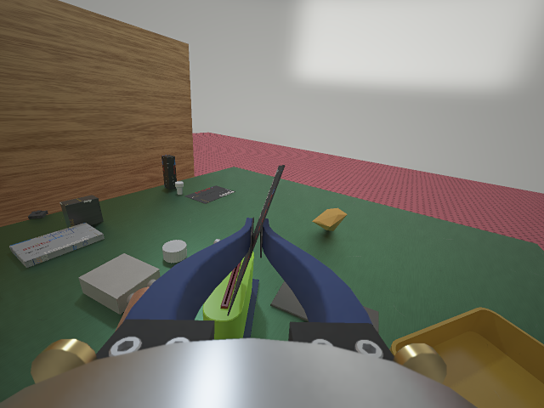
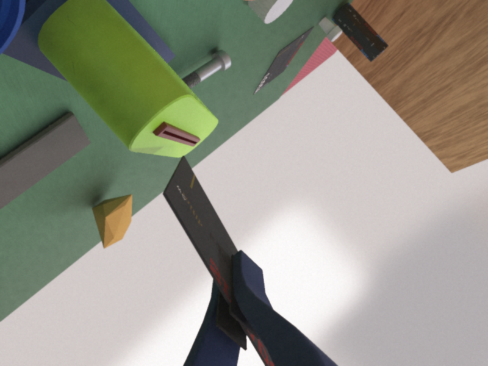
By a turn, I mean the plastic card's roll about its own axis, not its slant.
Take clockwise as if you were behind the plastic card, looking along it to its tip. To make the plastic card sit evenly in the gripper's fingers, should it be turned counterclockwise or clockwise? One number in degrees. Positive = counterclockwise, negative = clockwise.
2
